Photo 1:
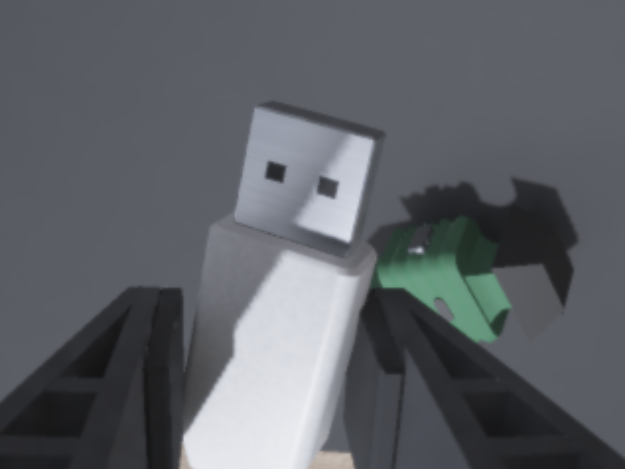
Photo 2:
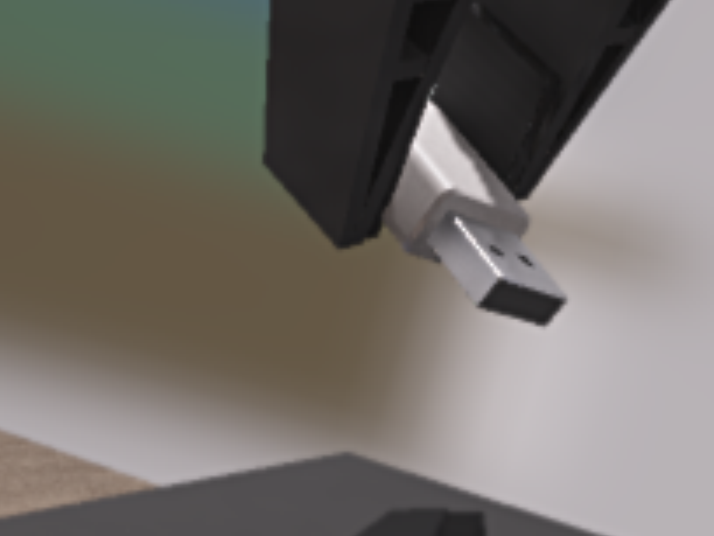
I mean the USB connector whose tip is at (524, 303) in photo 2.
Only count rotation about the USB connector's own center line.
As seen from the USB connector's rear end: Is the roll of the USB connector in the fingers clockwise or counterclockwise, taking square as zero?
counterclockwise
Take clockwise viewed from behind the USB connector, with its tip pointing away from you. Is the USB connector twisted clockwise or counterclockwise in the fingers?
counterclockwise
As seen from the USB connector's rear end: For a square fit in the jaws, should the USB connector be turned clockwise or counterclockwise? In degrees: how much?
clockwise, 24 degrees
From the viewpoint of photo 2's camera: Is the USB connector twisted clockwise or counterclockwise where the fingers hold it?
clockwise
